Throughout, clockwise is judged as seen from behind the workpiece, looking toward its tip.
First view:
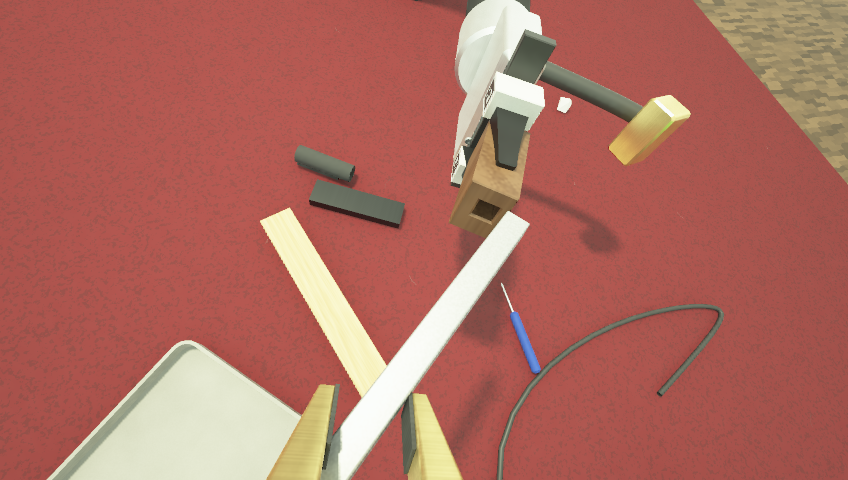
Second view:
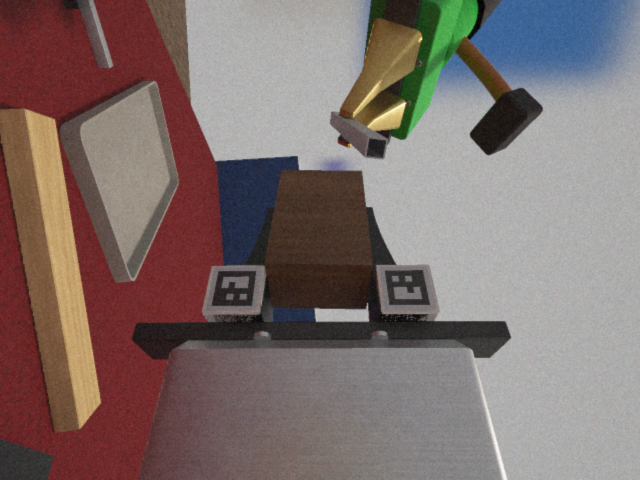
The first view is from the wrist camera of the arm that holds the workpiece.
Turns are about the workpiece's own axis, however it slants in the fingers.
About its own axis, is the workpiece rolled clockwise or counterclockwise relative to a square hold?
Counterclockwise

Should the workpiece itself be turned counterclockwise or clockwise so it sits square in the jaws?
Clockwise
